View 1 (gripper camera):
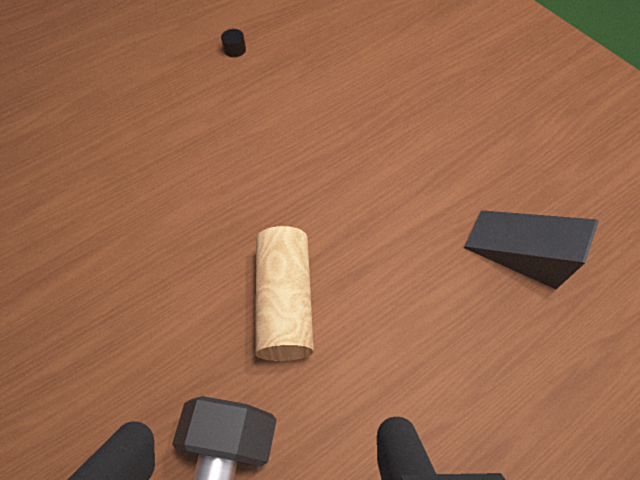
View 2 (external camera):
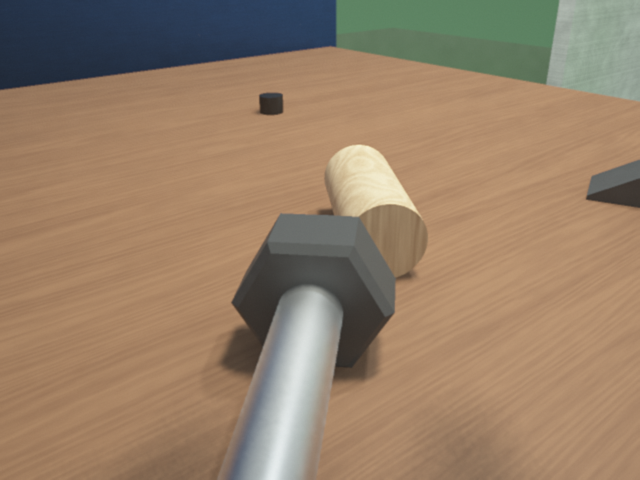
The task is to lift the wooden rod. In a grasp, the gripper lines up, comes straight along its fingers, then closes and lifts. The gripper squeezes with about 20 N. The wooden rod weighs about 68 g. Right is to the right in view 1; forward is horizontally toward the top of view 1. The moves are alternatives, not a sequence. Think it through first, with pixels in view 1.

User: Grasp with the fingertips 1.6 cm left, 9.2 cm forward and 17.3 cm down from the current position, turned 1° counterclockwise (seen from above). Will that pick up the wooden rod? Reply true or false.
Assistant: Open fingertips: (231, 332) and (324, 329)
Their height above the table: 1.6 cm
Way in: clear.
The fingers overlap it by 3.0 cm from their tips.
Width at the pads: 3.9 cm
Once gripped, the pads press on it head-on.
Weight: about 68 g
Center of mass: (283, 292)
The pads can hold that.
Answer: true

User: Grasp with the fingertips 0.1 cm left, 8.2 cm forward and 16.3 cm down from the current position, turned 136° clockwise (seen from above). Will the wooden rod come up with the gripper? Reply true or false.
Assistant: Open fingertips: (260, 375) and (331, 307)
Their height above the table: 2.6 cm
Way in: clear.
The fingers overlap it by 2.2 cm from their tips.
They meet a corner or a slope.
That's too steep for friction to hold.
Answer: false

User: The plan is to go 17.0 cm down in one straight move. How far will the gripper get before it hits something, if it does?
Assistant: Path of the gripper's tip: (266, 447) to (296, 473)
Height above the table: 18.9 cm to 1.9 cm
After 14.5 cm, a finger hits the dumbbell at (227, 458).
Answer: About 14.5 cm

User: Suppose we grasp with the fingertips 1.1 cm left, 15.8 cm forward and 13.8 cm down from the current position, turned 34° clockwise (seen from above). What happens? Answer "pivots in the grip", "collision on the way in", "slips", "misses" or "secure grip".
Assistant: Open fingertips: (247, 206) and (324, 249)
Their height above the table: 5.1 cm
Way in: clear.
Between the pads: nothing. They close 0.7 cm short of it.
Answer: misses

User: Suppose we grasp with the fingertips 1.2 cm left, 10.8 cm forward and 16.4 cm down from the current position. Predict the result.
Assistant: Open fingertips: (236, 306) and (329, 304)
Their height above the table: 2.5 cm
Way in: clear.
The fingers overlap it by 2.3 cm from their tips.
Width at the pads: 3.8 cm
Once gripped, the pads press on it about 15° from head-on.
Weight: about 68 g
Center of mass: (283, 292)
The pads can hold that.
Answer: It's held firmly, and lifts cleanly.

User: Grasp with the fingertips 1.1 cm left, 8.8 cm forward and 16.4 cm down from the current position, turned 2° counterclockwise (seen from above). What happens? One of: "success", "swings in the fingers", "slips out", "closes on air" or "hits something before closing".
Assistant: Open fingertips: (235, 335) and (330, 329)
Their height above the table: 2.4 cm
Way in: clear.
The fingers overlap it by 2.0 cm from their tips.
Width at the pads: 3.8 cm
Once gripped, the pads press on it about 15° from head-on.
Weight: about 68 g
Center of mass: (283, 292)
The pads can hold that.
Answer: success
